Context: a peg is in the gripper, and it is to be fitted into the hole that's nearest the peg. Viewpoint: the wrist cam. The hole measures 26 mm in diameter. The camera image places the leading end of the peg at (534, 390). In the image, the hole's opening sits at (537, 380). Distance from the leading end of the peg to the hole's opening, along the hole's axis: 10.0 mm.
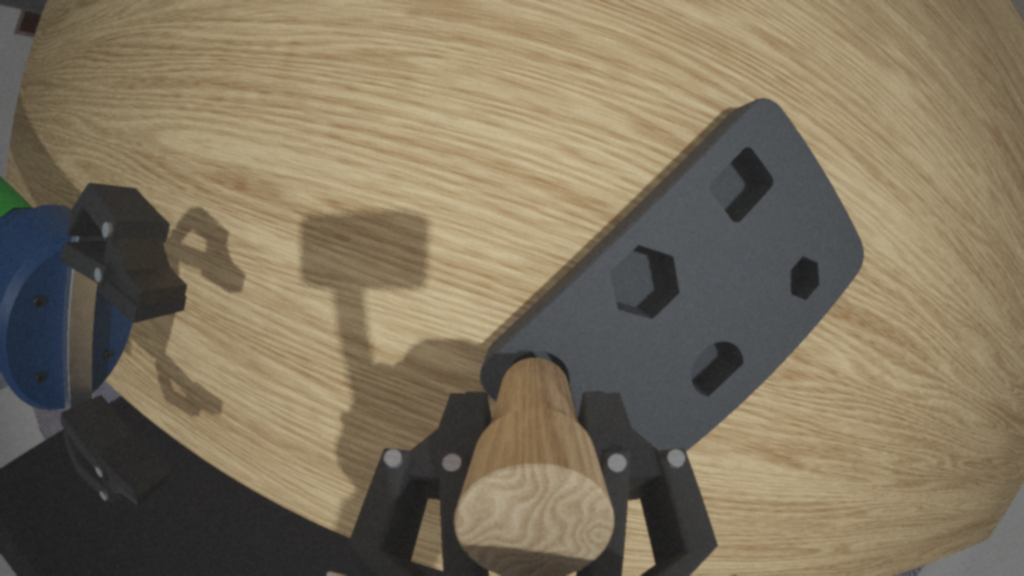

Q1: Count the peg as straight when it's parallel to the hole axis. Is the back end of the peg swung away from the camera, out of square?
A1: No

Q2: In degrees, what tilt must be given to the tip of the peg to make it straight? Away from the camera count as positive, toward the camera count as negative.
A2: -7°

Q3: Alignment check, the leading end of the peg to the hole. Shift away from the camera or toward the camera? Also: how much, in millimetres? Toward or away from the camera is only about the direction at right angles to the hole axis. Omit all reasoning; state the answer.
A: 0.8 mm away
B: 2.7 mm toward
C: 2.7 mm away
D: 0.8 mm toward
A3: A

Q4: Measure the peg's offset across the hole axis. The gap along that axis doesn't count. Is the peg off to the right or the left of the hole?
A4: It's off to the left.

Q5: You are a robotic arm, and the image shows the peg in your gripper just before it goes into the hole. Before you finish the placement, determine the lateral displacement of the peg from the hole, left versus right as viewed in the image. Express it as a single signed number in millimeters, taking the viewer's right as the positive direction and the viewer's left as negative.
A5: -1.3 mm

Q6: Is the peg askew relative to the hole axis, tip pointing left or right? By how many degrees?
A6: 0 degrees
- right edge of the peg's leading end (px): (568, 389)
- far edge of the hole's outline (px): (538, 408)
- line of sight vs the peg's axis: 19 degrees
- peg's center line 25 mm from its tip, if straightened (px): (534, 424)
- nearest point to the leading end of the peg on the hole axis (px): (538, 392)
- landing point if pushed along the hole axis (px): (534, 379)
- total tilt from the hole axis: 7 degrees
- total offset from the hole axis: 1.5 mm
